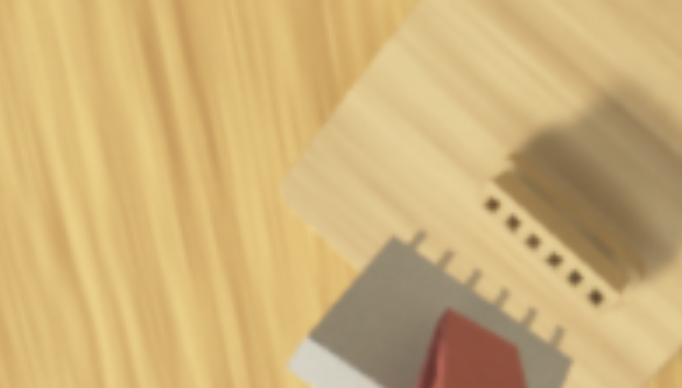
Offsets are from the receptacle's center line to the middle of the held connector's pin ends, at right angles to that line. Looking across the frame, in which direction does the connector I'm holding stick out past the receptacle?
To the right.
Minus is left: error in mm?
1.8 mm
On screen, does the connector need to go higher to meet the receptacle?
No
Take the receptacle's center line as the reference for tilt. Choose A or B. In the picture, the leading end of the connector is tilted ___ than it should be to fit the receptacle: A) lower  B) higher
B
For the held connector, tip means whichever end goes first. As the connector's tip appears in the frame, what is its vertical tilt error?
Tip tilted up
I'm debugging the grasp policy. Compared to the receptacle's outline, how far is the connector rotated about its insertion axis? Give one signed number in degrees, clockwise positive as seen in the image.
-4°
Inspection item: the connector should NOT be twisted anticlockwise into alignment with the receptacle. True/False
True
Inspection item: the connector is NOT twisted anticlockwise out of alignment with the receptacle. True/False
False
